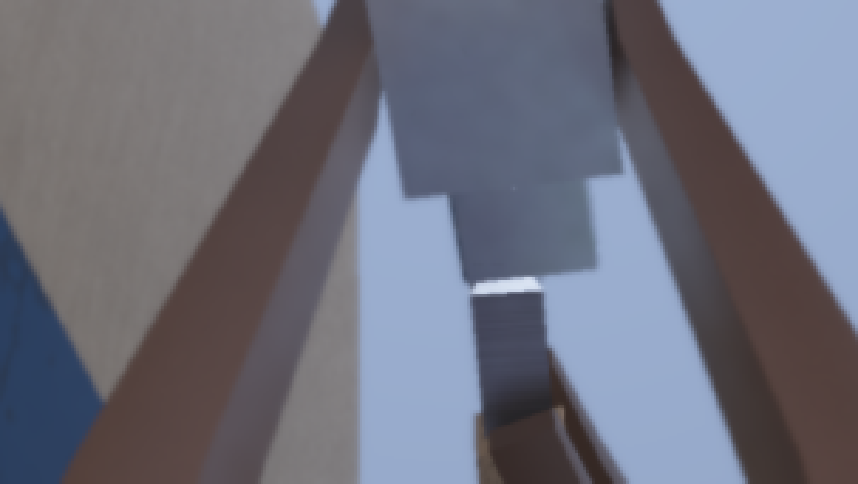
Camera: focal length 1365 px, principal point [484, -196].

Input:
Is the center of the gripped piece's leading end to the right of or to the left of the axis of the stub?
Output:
Right

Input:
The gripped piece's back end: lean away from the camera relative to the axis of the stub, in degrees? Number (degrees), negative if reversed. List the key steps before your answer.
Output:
Leading end at [530, 248]
30 mm back along its center line: [500, 52]
If it were straight, that would be at [514, 53]
The difference has a component of 2.1 px further from the camera
At about 4.17 px/mm, that's 2.1 / 4.17 = 0.5 mm
Its back end leans asin(0.5 / 30) = 1° that way, so its leading end points nearer to the camera
Final answer: 1

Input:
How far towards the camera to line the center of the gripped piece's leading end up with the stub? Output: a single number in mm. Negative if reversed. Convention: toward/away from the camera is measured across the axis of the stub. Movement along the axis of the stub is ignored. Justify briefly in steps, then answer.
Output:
Leading end at [530, 248], stub at [504, 273]
Gap along the axis ≈ 22.7 mm
Pushed straight on, it lands at [542, 381]
Its miss has a component of 110.7 px nearer to the camera
Scale that way ≈ 4.83 px/mm
Offset = 110.7 / 4.83 = 22.9 mm
Final answer: -22.9

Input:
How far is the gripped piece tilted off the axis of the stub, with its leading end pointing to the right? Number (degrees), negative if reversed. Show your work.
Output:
Leading end at [530, 248]
30 mm back along its center line: [500, 52]
If it were straight, that would be at [514, 53]
The difference has a component of 14.0 px to the left
At about 7.94 px/mm, that's 14.0 / 7.94 = 1.8 mm
Its back end leans asin(1.8 / 30) = 3° that way, so its leading end points to the right
Final answer: 3

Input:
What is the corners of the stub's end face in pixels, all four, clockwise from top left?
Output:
[477, 269], [532, 265], [532, 276], [477, 281]

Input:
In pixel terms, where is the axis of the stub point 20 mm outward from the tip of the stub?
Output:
[494, 165]

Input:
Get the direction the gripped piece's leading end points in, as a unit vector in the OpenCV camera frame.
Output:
[0.14, 0.93, 0.34]

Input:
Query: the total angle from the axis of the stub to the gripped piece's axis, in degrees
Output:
3 deg
